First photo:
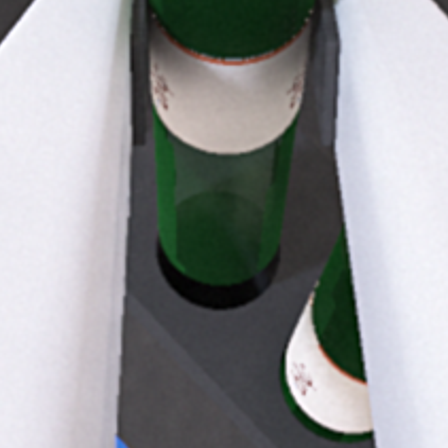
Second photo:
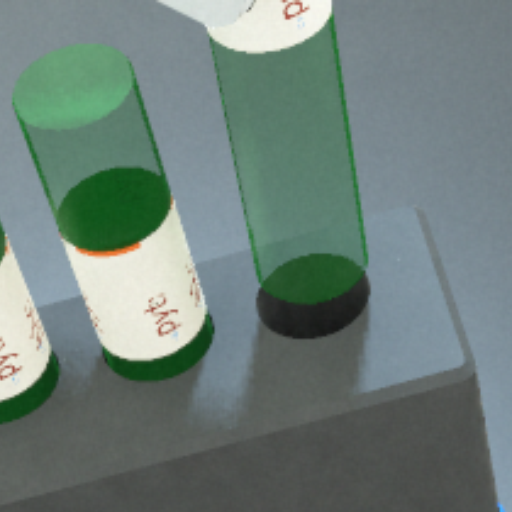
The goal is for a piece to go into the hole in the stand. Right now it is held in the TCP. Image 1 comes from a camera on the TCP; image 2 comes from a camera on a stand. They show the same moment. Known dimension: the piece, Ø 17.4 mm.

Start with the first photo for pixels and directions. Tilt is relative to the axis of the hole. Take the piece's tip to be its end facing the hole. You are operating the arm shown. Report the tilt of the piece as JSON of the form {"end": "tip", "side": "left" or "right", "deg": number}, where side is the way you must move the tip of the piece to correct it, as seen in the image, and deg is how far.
{"end": "tip", "side": "left", "deg": 4}
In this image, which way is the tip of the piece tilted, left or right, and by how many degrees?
Right, 4 degrees
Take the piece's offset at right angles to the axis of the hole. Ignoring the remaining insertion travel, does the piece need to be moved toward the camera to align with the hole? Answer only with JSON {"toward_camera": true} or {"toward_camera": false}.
{"toward_camera": true}
